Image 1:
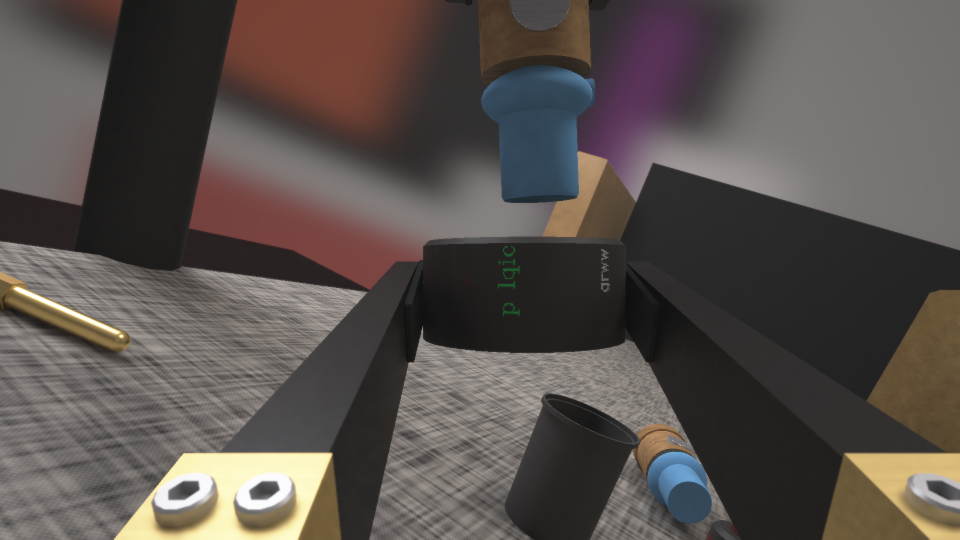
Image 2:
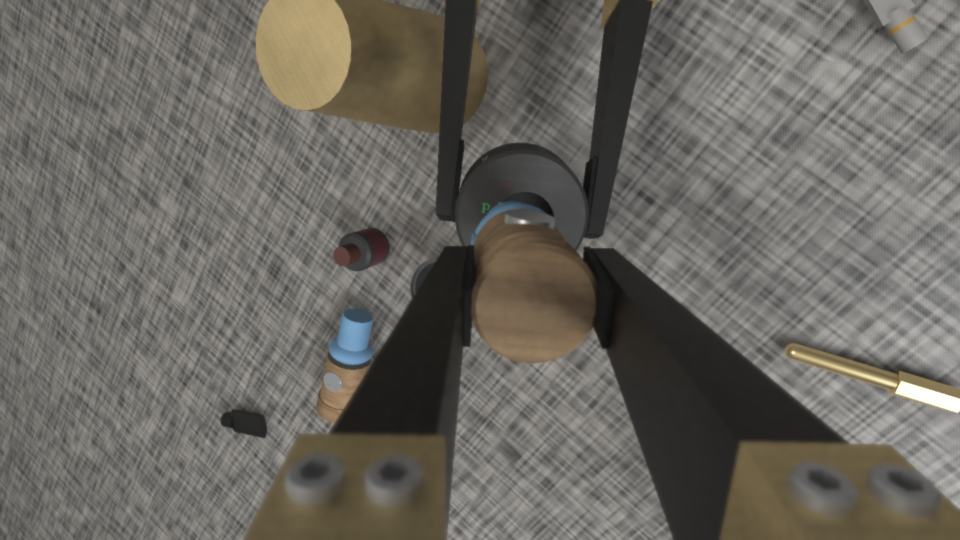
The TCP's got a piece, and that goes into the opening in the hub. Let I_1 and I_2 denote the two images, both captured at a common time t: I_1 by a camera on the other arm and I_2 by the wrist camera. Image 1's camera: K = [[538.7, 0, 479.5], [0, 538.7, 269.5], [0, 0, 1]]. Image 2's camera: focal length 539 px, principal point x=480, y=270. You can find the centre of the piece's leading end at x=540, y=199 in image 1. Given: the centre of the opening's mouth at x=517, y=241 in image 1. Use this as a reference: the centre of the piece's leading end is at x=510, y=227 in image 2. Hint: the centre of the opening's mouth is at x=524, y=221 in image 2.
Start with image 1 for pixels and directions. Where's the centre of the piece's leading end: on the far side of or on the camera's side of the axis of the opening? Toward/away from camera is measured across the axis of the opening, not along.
far side
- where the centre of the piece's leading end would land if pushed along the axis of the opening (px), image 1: x=540, y=241
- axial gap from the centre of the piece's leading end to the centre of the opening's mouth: 12 mm
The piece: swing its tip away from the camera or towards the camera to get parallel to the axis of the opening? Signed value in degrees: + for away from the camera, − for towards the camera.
-1
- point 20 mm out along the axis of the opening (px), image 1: x=517, y=172
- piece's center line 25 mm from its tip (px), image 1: x=536, y=113
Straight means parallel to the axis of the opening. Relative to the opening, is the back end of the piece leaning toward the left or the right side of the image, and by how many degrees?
Toward the left side, 2 degrees
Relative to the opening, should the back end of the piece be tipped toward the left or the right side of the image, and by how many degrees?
Toward the right side, 2 degrees
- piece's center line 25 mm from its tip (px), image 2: x=515, y=244
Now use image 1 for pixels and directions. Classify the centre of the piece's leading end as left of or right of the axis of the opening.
right
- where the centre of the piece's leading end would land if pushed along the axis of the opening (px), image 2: x=509, y=220
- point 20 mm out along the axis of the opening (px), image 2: x=527, y=233
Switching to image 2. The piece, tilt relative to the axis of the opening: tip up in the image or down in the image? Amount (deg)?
1° down
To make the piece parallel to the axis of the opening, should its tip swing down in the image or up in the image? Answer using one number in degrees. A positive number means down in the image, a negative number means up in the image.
-1
